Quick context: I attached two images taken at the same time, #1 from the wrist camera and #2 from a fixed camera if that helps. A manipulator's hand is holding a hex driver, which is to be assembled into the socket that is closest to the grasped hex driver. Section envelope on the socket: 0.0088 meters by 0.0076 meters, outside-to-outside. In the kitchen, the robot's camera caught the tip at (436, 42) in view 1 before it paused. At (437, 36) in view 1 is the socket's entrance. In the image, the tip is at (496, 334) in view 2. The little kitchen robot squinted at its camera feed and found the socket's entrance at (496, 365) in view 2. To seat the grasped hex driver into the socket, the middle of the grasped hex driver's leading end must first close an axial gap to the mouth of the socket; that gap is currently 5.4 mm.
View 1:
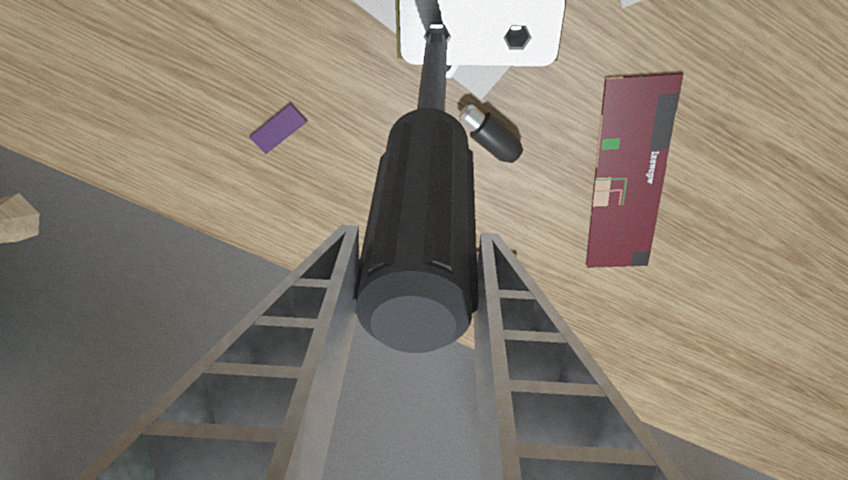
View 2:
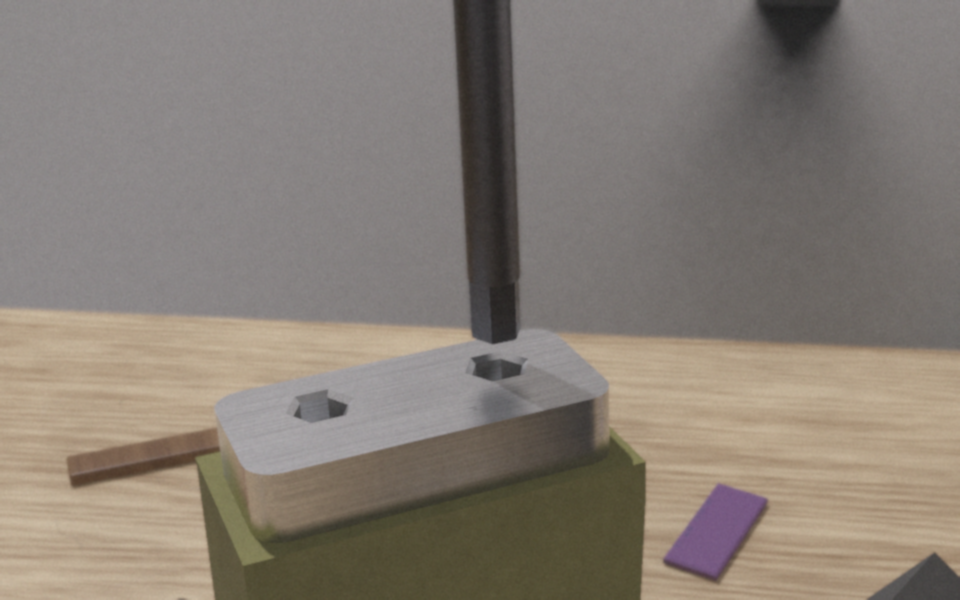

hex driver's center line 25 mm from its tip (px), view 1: (434, 71)
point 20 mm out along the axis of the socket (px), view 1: (435, 58)
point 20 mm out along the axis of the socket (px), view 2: (491, 248)
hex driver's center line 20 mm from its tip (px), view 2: (491, 215)
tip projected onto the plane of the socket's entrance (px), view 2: (497, 365)
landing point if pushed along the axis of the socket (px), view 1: (436, 36)
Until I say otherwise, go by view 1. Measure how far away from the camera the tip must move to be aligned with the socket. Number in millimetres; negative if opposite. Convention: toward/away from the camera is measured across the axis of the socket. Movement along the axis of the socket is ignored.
0.0
